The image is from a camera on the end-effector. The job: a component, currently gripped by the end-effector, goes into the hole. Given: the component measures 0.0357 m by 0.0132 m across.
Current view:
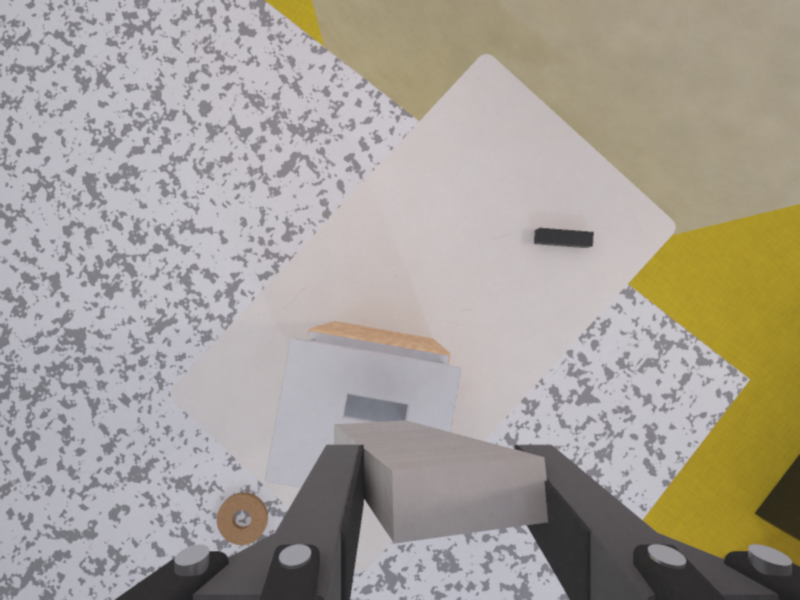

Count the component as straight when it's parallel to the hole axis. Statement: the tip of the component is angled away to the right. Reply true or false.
false

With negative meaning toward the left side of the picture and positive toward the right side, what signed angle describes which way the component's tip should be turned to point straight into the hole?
+13°

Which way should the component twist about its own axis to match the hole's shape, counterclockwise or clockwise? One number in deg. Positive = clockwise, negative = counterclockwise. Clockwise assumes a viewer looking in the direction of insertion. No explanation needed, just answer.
+10

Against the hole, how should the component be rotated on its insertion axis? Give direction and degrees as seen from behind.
Clockwise 10°

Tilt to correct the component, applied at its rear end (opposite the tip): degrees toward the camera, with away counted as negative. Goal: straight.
-15°

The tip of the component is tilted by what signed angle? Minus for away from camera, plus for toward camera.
-15°

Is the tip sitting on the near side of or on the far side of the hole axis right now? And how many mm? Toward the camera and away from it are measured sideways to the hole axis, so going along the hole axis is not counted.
1.1 mm to the far side

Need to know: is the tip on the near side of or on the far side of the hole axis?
Far side

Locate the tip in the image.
[371, 436]

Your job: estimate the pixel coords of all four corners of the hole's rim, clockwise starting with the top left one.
[346, 394], [408, 405], [404, 428], [342, 417]

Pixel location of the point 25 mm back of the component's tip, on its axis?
[383, 443]

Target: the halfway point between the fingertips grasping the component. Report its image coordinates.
[439, 474]

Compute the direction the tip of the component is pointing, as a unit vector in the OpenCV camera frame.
[-0.26, 0.23, 0.94]

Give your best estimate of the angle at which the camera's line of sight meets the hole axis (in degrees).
16

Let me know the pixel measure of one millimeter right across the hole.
1.7

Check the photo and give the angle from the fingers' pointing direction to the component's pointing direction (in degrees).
20

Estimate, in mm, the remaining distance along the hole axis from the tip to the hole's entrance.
38.6 mm

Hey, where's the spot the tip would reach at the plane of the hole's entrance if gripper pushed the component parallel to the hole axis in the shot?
[375, 413]

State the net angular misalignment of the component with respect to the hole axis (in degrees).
19
